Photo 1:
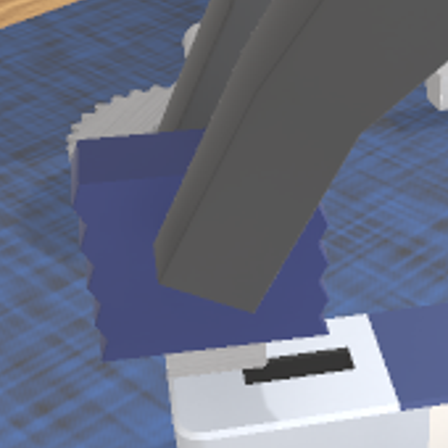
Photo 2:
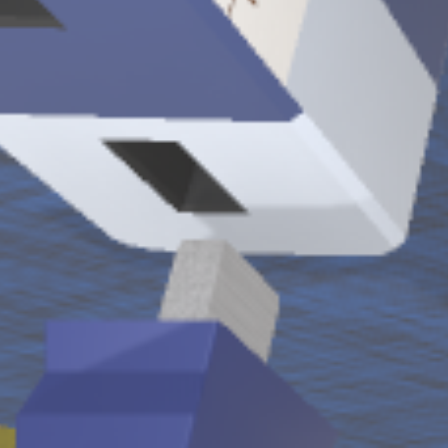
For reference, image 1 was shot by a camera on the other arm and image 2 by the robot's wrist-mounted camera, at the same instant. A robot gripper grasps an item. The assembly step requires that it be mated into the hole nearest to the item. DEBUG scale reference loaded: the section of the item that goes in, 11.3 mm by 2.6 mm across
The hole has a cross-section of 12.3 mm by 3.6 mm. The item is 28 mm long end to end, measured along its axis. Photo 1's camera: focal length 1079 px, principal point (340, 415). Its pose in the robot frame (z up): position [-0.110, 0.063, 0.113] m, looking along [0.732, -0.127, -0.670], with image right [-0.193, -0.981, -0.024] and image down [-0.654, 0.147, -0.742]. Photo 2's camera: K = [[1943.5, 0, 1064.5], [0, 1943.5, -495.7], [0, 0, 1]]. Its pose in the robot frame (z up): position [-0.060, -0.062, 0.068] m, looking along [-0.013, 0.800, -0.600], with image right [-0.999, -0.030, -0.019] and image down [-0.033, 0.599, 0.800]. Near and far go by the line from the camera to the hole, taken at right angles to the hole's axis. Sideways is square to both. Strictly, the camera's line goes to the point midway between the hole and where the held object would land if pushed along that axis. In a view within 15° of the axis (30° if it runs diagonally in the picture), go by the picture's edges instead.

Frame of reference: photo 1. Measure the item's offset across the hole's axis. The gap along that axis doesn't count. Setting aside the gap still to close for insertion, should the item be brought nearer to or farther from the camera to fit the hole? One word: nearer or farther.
farther
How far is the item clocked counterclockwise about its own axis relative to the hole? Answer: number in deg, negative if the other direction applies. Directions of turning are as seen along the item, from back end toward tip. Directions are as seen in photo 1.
0
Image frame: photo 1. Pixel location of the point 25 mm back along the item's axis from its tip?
(198, 173)
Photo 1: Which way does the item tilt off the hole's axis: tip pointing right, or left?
left
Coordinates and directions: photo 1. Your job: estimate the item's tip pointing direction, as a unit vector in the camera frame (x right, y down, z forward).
[-0.01, 0.73, 0.69]
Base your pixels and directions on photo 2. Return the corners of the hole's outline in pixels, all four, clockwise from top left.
(107, 141), (173, 143), (243, 212), (182, 211)
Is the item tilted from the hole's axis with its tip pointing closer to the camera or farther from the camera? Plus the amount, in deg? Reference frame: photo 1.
farther, 1°
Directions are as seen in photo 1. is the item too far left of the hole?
yes
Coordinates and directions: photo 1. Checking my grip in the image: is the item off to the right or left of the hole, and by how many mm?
Left, 9.3 mm
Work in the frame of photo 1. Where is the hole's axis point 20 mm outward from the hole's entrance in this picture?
(288, 218)
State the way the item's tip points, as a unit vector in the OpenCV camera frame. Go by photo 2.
[-0.01, -0.79, 0.62]
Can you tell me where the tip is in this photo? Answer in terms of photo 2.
(232, 269)
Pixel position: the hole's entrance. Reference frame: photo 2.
(178, 178)
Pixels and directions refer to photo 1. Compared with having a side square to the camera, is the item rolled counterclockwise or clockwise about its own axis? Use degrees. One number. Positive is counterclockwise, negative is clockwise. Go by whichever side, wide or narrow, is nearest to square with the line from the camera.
3
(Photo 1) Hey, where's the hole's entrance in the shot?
(297, 365)
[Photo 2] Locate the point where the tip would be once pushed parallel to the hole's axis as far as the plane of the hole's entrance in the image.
(243, 228)
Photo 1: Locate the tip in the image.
(216, 365)
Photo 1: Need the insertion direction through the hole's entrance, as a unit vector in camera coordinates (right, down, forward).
[0.02, 0.74, 0.67]
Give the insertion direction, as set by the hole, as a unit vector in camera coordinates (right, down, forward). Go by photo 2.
[0.02, -0.80, 0.60]
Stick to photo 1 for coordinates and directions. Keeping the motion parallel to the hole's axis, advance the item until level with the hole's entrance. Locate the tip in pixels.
(219, 381)
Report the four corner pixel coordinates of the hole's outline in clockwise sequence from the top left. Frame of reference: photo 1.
(244, 363), (345, 349), (351, 367), (248, 382)
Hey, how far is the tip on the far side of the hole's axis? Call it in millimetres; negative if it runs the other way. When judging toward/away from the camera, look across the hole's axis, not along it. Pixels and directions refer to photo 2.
8.4
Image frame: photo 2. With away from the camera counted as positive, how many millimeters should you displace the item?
-8.4 mm
